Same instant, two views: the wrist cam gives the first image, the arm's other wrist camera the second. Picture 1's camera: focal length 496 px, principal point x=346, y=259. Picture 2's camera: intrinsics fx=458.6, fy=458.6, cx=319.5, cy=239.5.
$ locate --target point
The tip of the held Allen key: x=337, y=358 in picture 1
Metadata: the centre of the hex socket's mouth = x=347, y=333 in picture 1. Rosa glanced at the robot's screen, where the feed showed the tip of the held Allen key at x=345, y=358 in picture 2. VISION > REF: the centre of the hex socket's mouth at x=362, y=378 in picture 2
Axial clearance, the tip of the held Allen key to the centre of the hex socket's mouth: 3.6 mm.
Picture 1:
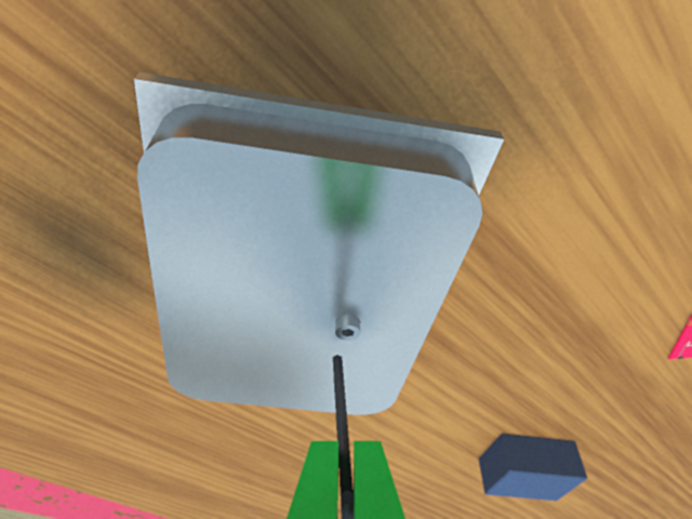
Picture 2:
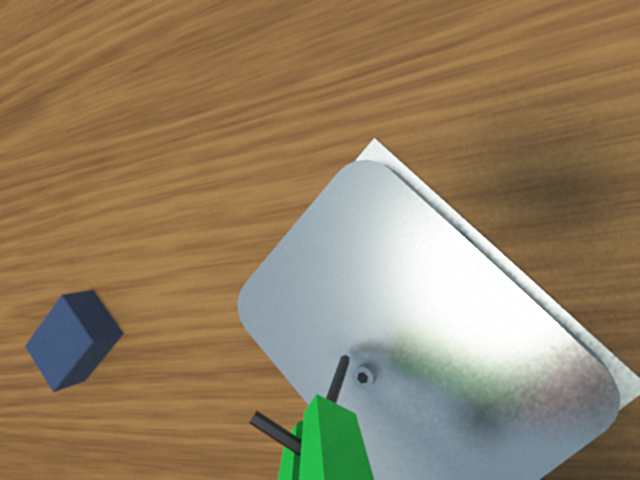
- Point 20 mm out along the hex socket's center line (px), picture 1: x=347, y=395
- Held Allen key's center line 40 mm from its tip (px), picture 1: x=345, y=476
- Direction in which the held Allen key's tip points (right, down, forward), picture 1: [-0.06, -0.49, 0.87]
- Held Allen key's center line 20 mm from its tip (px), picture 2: x=333, y=392
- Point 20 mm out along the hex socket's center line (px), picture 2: x=340, y=398
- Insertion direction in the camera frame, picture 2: [0.40, -0.02, 0.92]
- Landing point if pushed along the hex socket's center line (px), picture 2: x=349, y=356
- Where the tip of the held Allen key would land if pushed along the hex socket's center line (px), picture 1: x=337, y=348

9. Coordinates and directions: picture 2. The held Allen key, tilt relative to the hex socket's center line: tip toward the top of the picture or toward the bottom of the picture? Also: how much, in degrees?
Up, 12°

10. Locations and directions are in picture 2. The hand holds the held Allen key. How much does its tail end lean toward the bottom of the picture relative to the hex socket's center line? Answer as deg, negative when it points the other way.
12

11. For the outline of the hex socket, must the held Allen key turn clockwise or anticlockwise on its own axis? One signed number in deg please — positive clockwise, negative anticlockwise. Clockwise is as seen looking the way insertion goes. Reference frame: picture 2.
10

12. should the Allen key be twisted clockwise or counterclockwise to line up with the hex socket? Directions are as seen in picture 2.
clockwise

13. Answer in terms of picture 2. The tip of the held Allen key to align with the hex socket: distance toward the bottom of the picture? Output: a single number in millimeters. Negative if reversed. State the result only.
6.7

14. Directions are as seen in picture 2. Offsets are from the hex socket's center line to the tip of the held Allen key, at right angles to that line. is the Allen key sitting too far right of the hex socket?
no

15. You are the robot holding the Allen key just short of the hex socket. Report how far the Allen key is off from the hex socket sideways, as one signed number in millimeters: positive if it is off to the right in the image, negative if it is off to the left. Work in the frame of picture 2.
-4.6 mm
